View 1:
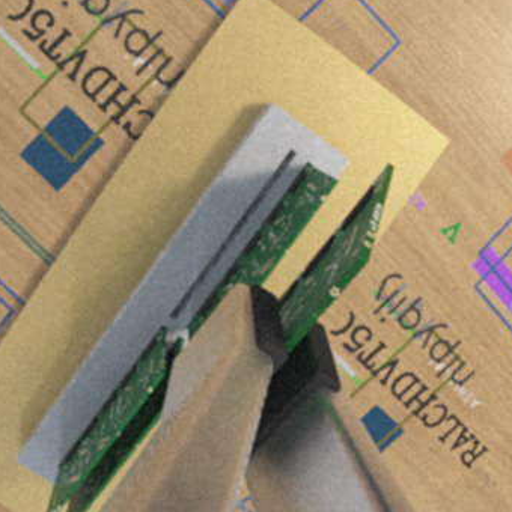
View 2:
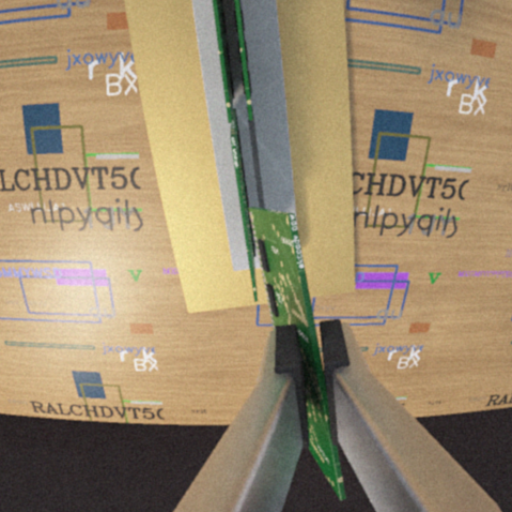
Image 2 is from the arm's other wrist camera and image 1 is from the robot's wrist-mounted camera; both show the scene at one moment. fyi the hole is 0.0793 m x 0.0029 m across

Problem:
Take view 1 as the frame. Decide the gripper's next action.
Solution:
Tilt the held piece's back end 22° to the right and 11° toward the top of the picture, pivoting on its leading end. Shift the held piece 6.4 mm to the left and 7.7 mm toward the bottom of the picture. Then push it straight in.
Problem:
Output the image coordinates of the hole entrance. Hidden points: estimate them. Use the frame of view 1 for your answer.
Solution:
(232, 236)
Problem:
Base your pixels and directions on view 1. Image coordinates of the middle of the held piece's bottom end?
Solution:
(292, 287)
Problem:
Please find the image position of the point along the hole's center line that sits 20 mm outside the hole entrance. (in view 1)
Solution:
(236, 248)
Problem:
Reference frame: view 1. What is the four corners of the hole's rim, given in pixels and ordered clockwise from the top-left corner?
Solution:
(290, 149), (296, 154), (175, 319), (169, 315)
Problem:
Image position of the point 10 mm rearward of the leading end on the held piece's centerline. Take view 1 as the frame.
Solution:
(282, 307)
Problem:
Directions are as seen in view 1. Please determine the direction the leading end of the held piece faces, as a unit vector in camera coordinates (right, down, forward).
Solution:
[0.32, -0.34, 0.88]
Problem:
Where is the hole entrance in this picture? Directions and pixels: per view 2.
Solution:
(258, 183)
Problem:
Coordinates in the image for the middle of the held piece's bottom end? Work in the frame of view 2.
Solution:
(274, 321)
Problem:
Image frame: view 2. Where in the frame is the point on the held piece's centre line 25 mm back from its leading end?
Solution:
(293, 343)
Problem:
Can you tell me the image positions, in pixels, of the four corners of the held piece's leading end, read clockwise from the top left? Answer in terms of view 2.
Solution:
(249, 212), (254, 211), (296, 416), (291, 417)
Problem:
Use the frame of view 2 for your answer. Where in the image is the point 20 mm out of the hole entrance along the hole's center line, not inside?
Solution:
(260, 199)
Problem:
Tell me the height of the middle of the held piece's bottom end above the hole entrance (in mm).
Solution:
97.0
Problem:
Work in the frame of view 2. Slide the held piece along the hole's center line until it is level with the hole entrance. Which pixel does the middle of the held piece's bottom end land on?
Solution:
(259, 201)
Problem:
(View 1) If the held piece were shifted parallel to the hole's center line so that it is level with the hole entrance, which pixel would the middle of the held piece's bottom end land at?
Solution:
(249, 216)
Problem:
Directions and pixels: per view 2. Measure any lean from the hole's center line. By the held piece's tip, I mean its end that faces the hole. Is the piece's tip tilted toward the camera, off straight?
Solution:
No.
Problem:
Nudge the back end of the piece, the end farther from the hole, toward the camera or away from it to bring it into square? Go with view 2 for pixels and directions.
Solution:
Away from it
